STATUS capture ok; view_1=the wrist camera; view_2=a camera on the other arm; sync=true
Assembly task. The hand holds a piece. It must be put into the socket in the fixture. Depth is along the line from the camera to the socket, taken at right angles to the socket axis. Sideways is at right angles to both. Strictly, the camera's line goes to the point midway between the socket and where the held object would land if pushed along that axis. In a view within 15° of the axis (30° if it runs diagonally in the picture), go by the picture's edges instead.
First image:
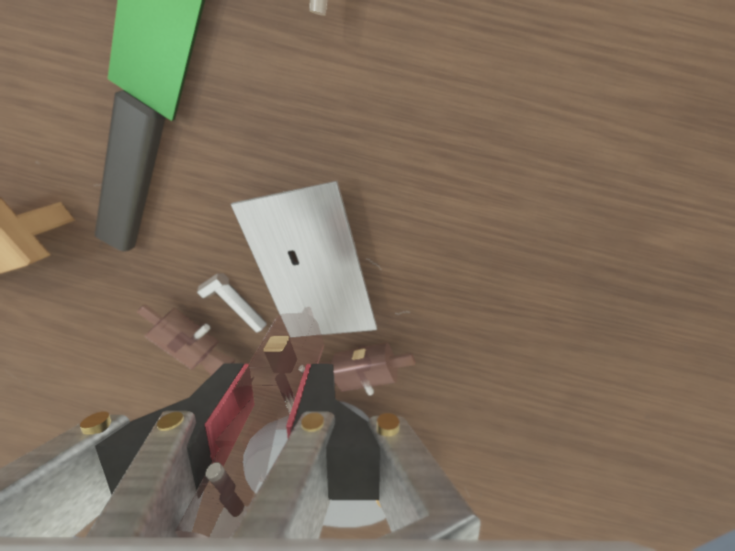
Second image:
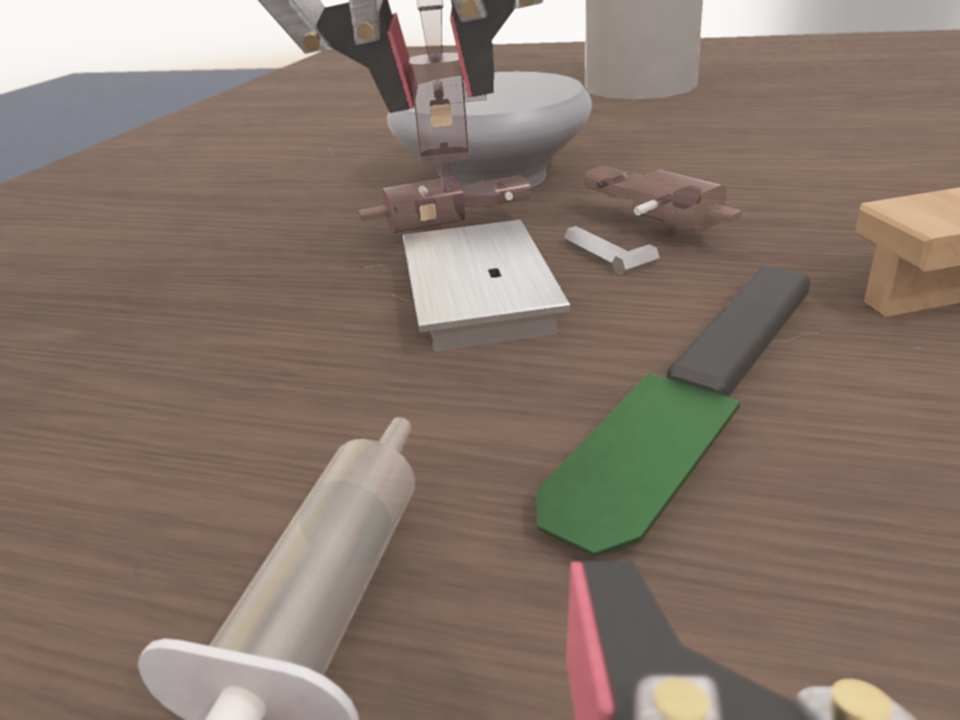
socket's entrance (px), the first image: (293, 257)
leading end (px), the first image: (309, 313)
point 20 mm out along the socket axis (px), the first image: (274, 283)
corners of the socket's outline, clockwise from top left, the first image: (286, 251), (294, 249), (300, 264), (292, 265)
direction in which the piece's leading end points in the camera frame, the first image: [0.13, -0.53, 0.84]
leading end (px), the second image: (448, 189)
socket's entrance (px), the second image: (494, 272)
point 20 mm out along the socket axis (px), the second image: (490, 212)
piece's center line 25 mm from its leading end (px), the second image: (440, 106)
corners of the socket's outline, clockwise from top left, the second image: (487, 269), (498, 267), (502, 276), (491, 278)
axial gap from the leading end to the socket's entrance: 25 mm
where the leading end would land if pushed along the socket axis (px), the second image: (455, 262)
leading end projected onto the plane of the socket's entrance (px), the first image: (326, 278)
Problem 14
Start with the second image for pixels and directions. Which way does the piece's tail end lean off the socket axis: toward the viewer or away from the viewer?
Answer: away
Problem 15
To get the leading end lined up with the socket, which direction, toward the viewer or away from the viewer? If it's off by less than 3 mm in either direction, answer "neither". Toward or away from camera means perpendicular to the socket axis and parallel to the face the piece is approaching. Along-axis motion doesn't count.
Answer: toward
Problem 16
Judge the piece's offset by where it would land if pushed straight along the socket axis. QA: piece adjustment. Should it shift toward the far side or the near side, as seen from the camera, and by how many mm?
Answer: Near side, 10 mm
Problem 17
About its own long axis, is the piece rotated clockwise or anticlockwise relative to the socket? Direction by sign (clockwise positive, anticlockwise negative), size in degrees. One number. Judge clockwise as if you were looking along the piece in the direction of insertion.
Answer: +5
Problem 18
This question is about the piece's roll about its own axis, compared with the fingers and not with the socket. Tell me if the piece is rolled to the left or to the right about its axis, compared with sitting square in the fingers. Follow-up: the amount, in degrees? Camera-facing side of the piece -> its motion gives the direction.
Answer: 9 degrees right
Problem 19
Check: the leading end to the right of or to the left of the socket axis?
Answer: left
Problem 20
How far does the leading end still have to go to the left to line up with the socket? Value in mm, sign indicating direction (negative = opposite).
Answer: -12
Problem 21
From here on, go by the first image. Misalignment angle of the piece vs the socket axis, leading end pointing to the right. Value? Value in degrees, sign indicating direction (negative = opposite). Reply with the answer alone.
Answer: -1
